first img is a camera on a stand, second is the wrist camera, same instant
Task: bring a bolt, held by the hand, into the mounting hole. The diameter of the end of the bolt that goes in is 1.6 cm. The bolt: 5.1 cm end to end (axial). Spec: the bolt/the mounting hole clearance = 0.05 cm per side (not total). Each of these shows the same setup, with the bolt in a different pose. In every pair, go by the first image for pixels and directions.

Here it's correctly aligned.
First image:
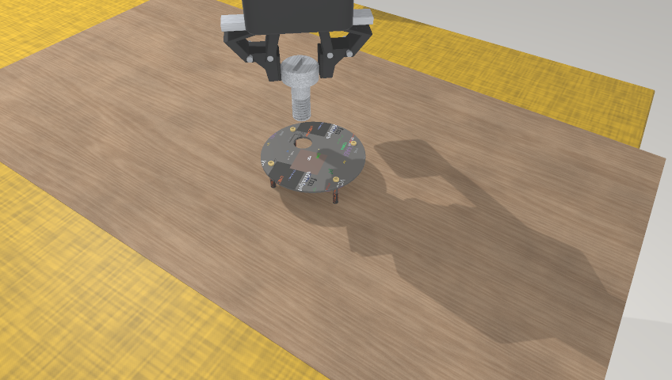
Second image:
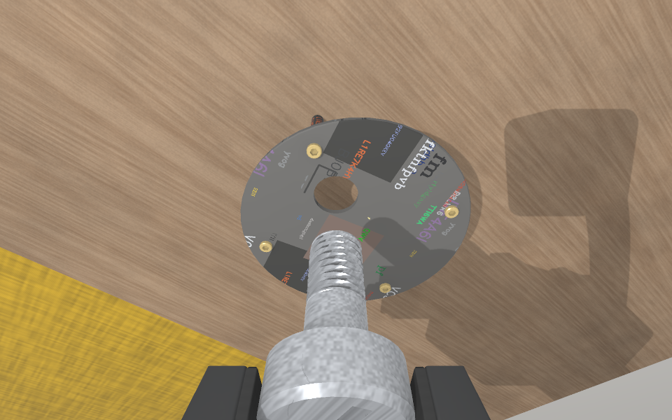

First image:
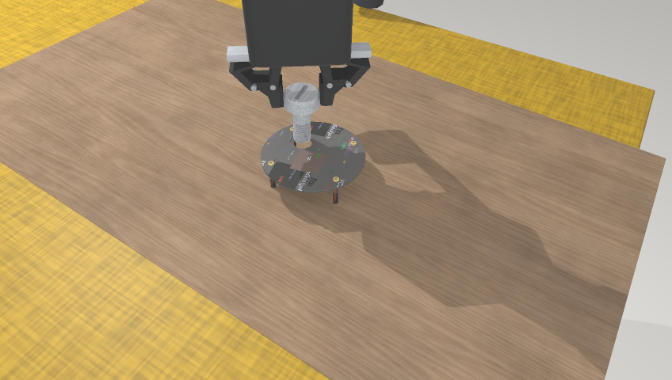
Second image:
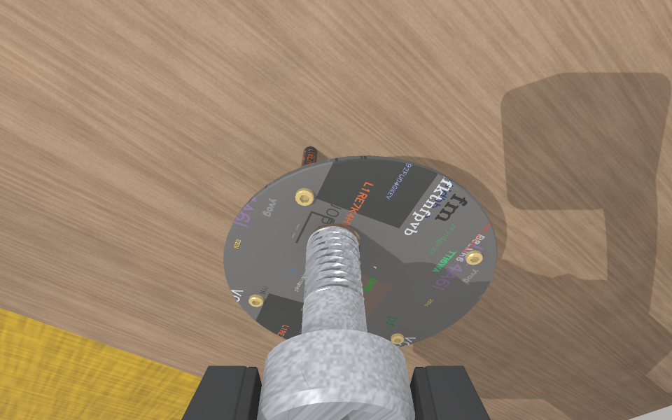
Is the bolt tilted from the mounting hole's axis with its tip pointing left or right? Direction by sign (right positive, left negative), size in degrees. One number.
-1
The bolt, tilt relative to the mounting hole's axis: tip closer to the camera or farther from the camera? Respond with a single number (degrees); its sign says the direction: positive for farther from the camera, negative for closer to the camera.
+3
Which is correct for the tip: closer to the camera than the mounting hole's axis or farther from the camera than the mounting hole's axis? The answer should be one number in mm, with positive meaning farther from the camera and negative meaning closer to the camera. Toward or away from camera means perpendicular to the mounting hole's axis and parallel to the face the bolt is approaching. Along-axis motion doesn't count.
+2.8
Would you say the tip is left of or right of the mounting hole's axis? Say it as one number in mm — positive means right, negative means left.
-0.6
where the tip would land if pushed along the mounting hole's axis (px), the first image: (302, 140)

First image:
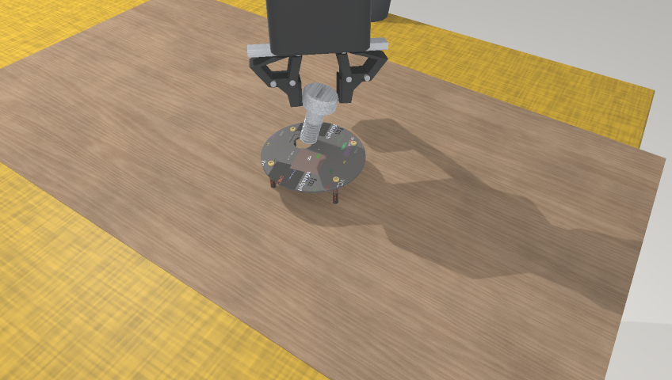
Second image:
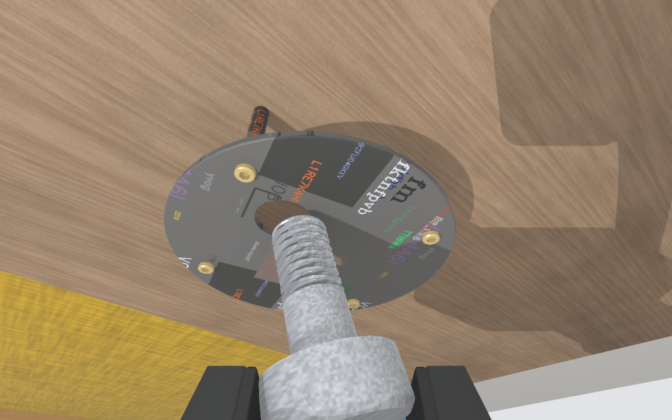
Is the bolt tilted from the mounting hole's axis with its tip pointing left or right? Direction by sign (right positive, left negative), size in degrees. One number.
-14
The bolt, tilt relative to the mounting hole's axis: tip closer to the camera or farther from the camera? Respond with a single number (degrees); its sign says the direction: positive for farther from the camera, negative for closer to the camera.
-1
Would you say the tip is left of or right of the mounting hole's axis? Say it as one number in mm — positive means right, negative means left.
+4.8
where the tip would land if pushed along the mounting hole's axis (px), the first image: (308, 142)

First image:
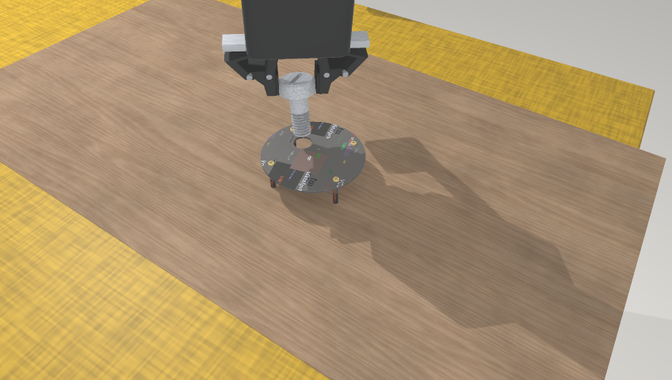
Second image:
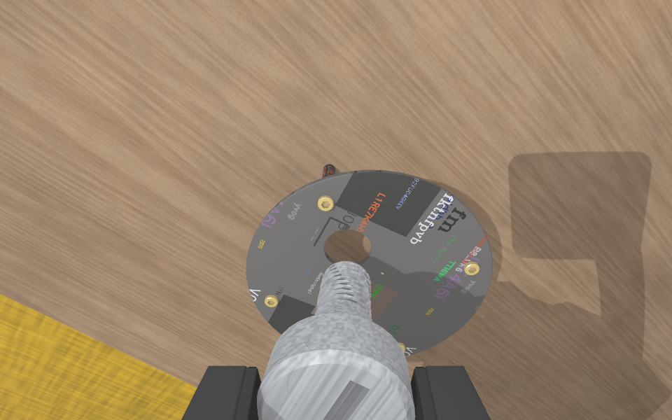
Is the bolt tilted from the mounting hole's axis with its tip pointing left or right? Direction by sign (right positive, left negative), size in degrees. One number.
+4
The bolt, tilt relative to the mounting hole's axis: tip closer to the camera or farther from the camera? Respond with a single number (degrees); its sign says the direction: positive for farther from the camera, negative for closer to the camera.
-11
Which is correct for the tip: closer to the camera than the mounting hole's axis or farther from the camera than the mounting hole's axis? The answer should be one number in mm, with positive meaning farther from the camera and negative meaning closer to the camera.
-3.1
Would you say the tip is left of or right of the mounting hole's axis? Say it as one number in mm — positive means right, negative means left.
-0.2
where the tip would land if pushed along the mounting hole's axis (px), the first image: (302, 144)

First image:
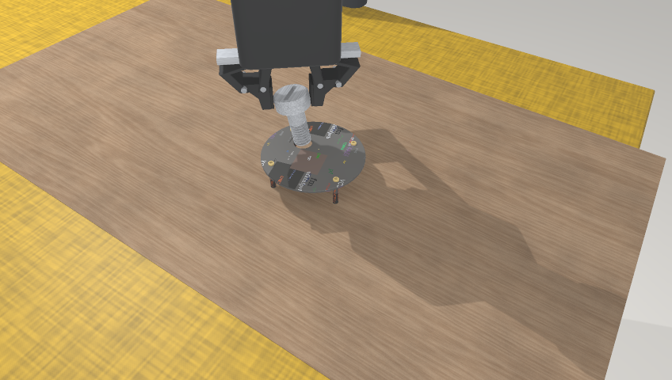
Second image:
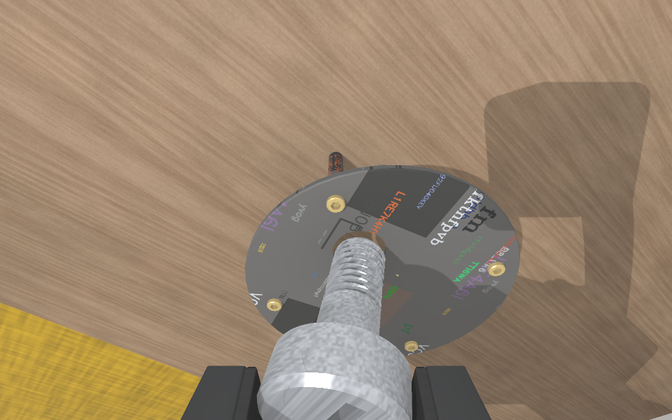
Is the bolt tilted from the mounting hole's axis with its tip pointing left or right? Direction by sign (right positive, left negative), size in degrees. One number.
+10
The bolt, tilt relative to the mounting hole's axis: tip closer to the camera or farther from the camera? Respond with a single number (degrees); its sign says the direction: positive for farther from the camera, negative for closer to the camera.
-3
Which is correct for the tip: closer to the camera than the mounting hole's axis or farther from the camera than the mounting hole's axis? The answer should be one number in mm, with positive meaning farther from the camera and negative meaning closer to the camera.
-0.2
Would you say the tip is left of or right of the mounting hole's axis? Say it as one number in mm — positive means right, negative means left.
0.0
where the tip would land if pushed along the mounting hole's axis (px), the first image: (302, 142)
